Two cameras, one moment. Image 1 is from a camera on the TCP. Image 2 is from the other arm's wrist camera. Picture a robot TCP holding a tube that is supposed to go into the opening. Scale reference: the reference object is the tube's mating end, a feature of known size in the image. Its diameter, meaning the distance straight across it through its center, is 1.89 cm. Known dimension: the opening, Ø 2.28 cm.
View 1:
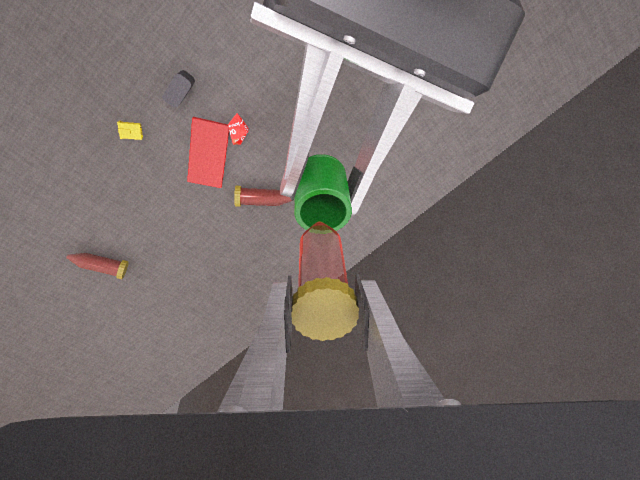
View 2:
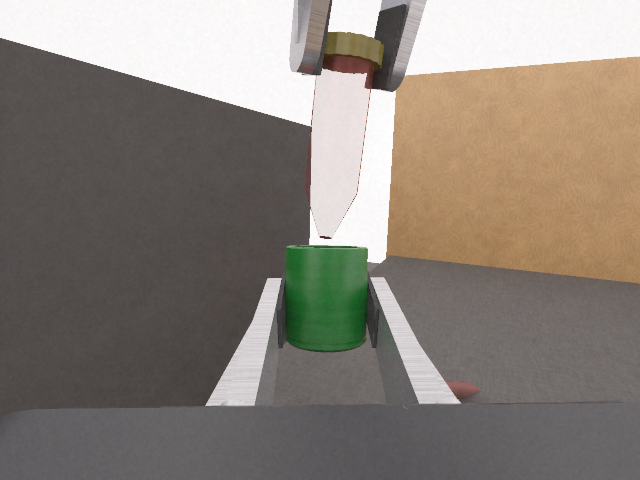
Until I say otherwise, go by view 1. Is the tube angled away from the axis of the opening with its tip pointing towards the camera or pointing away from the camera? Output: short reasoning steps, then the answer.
Tip at (319, 225)
50 mm back along its center line: (323, 289)
If it were straight, that would be at (324, 308)
The difference has a component of 17.3 px towards the camera
At about 1.62 px/mm, that's 17.3 / 1.62 = 10.7 mm
Its back end leans asin(10.7 / 50) = 12° that way, so its tip points away from the camera
Answer: Away
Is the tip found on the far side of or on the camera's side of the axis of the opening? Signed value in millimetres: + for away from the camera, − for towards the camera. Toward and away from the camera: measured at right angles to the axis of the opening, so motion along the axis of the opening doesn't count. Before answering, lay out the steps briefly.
View 1: tip at (319, 225), opening at (323, 212)
View 2: tip at (325, 237), opening at (326, 246)
Let g be the gap along the axis, d the offset away from view 1's camera, and s the offset to the right in view 1
s ≈ -2.3 mm
In view 1 it looks 6.2 mm out along the axis: 0.63 g + 0.78 d + 0.01 s = 6.2
In view 2 it looks 3.3 mm out along the axis: 1.0 g + 0.03 d - 0.02 s = 3.3
Solving: g = 3.1 mm, d = 5.5 mm
Answer: +5.5
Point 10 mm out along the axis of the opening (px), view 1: (324, 226)
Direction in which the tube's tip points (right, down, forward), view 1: [-0.03, -0.51, 0.86]
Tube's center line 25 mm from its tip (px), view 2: (333, 167)
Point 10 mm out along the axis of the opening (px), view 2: (327, 217)
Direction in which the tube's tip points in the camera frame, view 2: [-0.11, 0.97, 0.21]
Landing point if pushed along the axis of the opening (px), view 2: (325, 245)
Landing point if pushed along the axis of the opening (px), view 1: (319, 221)
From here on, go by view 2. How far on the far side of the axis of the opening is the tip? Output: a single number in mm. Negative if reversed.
+6.0
